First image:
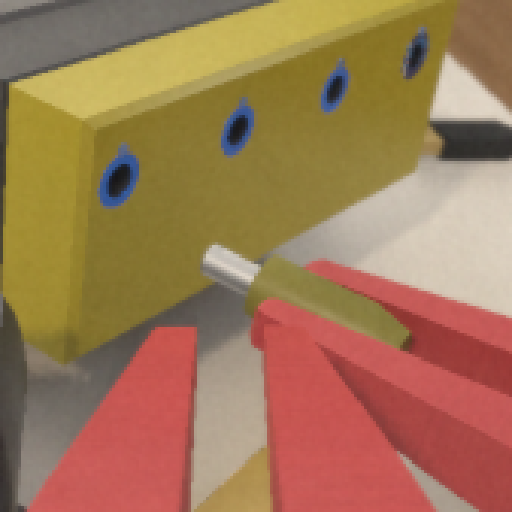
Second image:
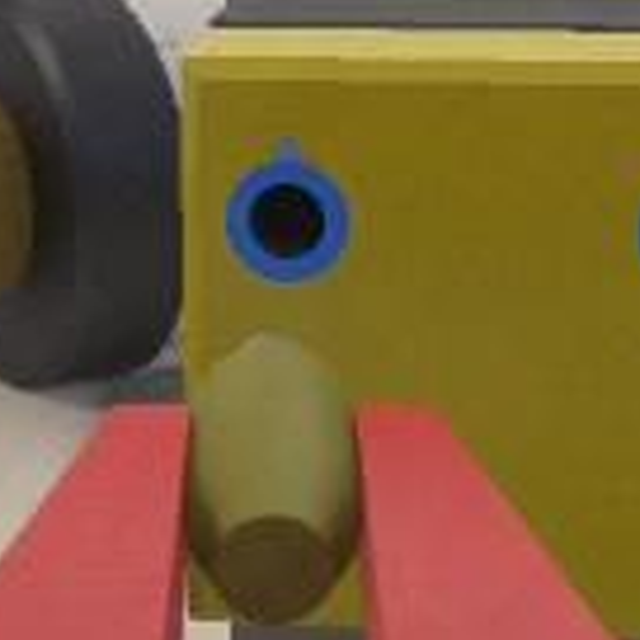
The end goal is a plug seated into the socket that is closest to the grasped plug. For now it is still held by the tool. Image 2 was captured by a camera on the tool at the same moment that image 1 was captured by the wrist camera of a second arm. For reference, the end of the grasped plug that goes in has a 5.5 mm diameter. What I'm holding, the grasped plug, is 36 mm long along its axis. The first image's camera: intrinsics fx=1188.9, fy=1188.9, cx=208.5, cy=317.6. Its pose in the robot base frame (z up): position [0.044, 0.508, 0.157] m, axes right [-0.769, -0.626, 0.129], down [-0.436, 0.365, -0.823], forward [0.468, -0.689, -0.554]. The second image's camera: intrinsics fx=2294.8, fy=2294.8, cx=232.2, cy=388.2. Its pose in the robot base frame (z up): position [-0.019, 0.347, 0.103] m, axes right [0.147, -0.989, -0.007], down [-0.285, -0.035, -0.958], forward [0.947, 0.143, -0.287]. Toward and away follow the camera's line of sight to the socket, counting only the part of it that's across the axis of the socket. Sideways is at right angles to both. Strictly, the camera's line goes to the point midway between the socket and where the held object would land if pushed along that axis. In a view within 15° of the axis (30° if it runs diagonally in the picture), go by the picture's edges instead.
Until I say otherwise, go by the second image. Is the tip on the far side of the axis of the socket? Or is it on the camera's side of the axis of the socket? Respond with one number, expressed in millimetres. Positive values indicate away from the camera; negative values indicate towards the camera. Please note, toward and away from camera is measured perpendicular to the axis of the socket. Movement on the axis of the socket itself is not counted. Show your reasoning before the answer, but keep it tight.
The second image: tip at (272, 365), socket at (286, 221)
The first image: tip at (205, 257), socket at (119, 180)
Let g be the gap along the axis, d the offset away from the second image's camera, and s the offset to the right in the second image
s ≈ 4.1 mm
In the second image it looks 9.6 mm out along the axis: 0.25 g + 0.97 d - 0.04 s = 9.6
In the first image it looks 18.4 mm out along the axis: 0.82 g + 0.08 d + 0.57 s = 18.4
Solving: g = 19.1 mm, d = 5.1 mm
So: 5.1
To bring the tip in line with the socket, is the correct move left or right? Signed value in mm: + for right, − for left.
-4.1
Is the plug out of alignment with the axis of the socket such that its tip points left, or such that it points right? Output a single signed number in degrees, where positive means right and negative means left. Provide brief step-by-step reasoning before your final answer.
Tip at (272, 365)
30 mm back along its center line: (273, 527)
If it were straight, that would be at (207, 500)
The difference has a component of 70.9 px right
At about 16.34 px/mm, that's 70.9 / 16.34 = 4.3 mm
Its tail end leans asin(4.3 / 30) = 8° that way, so its tip points left
So: -8
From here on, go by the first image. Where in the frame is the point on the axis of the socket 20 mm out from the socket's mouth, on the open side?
(210, 228)
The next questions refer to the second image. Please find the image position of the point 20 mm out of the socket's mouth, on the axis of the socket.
(252, 281)
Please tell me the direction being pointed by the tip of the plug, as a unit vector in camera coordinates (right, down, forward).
[0.01, -0.34, 0.94]
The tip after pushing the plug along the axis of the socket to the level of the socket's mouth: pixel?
(302, 300)
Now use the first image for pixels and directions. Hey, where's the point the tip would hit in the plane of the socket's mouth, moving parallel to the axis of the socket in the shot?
(121, 212)
